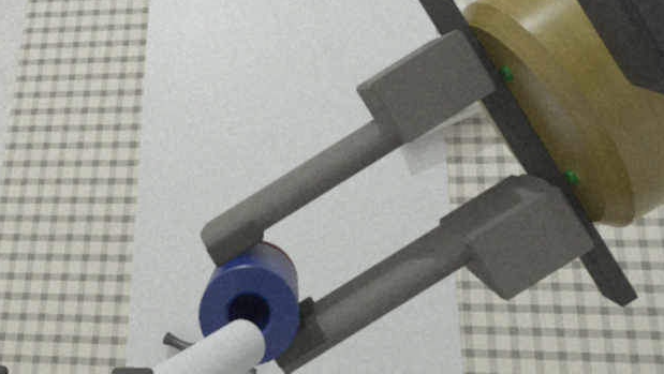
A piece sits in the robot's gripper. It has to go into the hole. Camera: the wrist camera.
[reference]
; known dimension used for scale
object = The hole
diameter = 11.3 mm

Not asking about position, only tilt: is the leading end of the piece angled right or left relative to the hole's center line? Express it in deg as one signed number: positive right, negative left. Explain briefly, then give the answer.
Leading end at (243, 343)
10 mm back along its center line: (223, 357)
If it were straight, that would be at (240, 360)
The difference has a component of 17.5 px left
At about 4.53 px/mm, that's 17.5 / 4.53 = 3.9 mm
Its back end leans asin(3.9 / 10) = 23° that way, so its leading end points right
So: 23
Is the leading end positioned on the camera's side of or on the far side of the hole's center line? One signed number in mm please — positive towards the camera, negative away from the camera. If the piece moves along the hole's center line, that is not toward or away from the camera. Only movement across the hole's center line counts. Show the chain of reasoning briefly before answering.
Leading end at (243, 343), hole at (248, 316)
Gap along the axis ≈ 20.1 mm
Pushed straight in, it lands at (248, 316)
Its miss has a component of 0.2 px away from the camera
Scale that way ≈ 3.77 px/mm
Offset = 0.2 / 3.77 = 0.1 mm
So: -0.1
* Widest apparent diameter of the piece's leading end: 49 px
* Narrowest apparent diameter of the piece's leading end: 40 px
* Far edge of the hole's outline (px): (244, 336)
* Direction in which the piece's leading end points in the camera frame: [0.42, 0.02, 0.91]
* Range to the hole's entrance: 18.9 cm
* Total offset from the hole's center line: 0.1 mm
